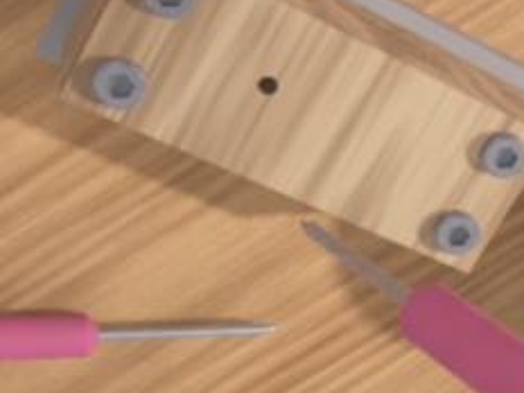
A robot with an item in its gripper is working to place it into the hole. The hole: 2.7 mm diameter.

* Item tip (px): [300, 221]
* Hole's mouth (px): [267, 85]
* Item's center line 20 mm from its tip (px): [386, 283]
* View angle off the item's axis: 33°
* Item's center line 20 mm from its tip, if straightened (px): [320, 300]
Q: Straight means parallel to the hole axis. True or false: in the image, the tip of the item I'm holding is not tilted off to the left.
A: False
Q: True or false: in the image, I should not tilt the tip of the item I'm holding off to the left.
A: True
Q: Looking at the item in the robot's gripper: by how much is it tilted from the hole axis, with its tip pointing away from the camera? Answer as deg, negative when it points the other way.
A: -1
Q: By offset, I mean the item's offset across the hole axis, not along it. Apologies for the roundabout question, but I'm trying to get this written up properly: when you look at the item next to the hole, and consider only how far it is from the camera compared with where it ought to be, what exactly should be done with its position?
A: Move it closer to the camera
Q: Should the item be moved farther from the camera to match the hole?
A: No
